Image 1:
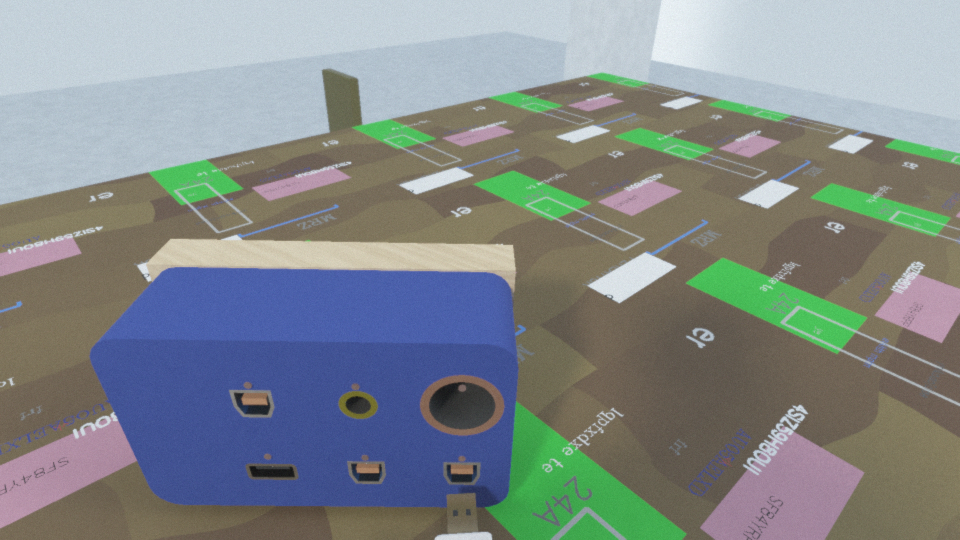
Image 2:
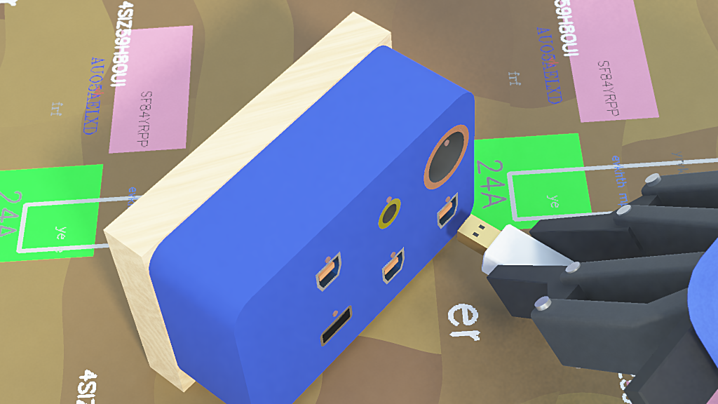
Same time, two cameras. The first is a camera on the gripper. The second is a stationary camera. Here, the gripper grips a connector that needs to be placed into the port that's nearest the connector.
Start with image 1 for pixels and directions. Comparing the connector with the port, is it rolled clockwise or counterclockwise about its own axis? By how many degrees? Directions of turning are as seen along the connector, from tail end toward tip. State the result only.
0°

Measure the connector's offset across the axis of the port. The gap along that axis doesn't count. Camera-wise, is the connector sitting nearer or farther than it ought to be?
farther

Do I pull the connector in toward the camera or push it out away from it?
Pull it in toward the camera, 3.5 mm.

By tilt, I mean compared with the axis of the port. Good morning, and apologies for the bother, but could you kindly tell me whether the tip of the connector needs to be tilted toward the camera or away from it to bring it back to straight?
Away
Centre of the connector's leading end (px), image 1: (460, 500)
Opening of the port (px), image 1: (461, 473)
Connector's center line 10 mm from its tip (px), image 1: (462, 534)
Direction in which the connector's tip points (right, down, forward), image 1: [-0.08, -0.61, 0.79]
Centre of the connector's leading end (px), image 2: (462, 228)
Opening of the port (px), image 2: (447, 212)
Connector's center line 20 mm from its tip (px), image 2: (515, 259)
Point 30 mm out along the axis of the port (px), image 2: (523, 258)
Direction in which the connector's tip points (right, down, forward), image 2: [-0.81, -0.48, 0.33]
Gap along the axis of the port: 6.2 mm
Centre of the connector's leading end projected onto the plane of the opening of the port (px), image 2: (447, 219)
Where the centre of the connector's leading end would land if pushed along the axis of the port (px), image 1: (461, 481)
